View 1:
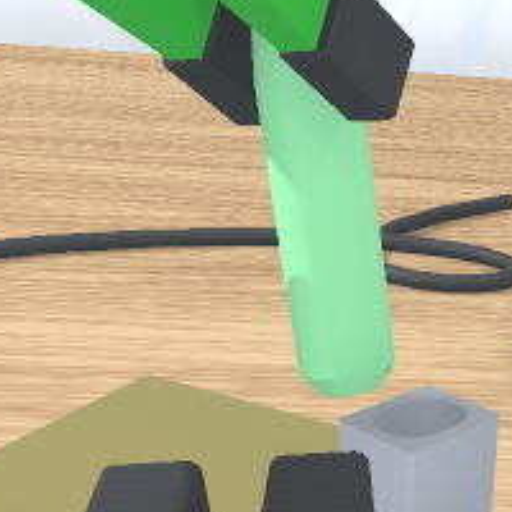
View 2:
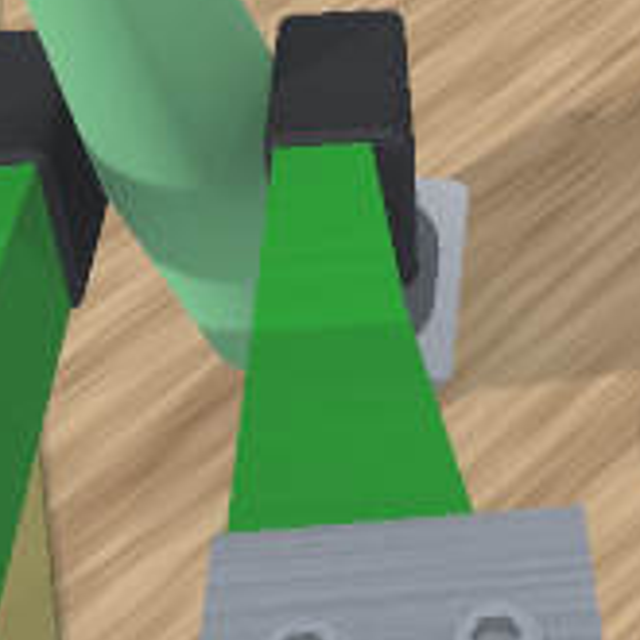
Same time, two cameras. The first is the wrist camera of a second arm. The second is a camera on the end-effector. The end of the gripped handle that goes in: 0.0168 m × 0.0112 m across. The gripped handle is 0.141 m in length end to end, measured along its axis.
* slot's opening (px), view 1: (420, 417)
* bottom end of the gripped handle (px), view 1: (351, 390)
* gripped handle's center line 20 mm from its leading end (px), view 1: (335, 273)
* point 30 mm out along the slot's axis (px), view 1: (428, 246)
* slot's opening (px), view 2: (381, 270)
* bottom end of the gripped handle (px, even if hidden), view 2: (279, 305)
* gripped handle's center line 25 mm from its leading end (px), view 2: (243, 232)
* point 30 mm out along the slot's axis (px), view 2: (425, 184)
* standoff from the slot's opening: 0.003 m
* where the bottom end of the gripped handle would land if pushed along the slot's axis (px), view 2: (277, 313)
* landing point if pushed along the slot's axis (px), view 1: (350, 407)
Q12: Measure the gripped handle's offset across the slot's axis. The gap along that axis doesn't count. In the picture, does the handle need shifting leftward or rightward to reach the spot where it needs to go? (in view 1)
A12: It needs shifting rightward.
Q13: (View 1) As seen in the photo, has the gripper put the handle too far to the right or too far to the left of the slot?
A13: It has put it too far to the left.
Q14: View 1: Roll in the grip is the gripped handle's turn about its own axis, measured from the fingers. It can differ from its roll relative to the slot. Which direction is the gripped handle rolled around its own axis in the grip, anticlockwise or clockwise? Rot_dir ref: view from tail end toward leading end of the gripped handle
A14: clockwise
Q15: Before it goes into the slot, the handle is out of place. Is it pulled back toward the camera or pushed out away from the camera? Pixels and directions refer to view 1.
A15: Pushed out
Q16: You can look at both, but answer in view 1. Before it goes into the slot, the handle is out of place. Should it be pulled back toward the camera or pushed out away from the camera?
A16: Pulled back
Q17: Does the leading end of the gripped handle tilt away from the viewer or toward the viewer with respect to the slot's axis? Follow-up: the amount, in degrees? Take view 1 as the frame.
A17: 8° toward
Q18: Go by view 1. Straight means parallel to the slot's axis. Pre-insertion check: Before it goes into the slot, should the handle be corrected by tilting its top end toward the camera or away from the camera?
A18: Its top end should be tilted 8° toward the camera.
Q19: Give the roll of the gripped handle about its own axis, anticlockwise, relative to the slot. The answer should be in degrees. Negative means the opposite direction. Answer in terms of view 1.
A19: -20
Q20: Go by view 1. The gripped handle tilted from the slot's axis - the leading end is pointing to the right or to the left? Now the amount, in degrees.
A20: 8° right
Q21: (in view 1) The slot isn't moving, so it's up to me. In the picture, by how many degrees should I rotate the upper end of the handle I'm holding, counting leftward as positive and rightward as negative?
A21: -8°
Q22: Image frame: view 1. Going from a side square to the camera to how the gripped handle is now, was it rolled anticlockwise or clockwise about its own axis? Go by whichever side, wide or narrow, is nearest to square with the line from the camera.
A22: anticlockwise
